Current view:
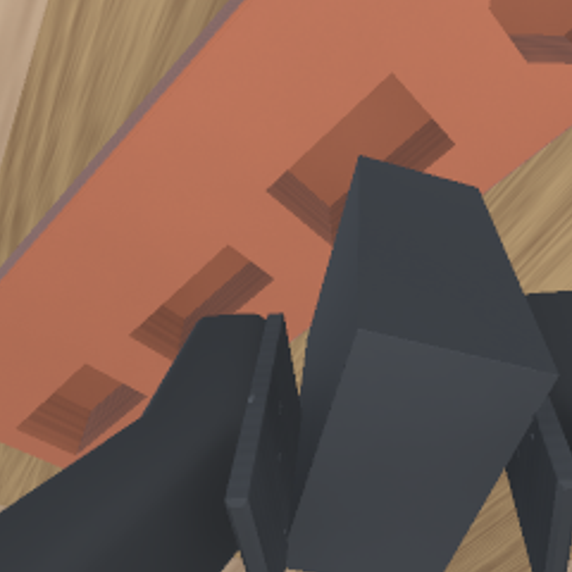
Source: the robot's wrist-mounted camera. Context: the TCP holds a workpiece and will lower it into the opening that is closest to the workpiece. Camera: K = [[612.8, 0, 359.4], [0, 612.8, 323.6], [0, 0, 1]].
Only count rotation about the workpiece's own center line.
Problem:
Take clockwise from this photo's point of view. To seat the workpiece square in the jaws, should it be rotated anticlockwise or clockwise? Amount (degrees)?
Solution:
20° anticlockwise
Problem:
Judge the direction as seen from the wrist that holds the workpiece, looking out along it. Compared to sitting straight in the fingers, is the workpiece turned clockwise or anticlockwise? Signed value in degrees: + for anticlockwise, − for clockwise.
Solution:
-20
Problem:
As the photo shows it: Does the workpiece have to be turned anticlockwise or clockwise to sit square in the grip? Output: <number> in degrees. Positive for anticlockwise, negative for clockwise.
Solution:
20
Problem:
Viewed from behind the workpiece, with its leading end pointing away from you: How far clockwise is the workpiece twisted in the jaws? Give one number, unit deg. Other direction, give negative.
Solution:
20
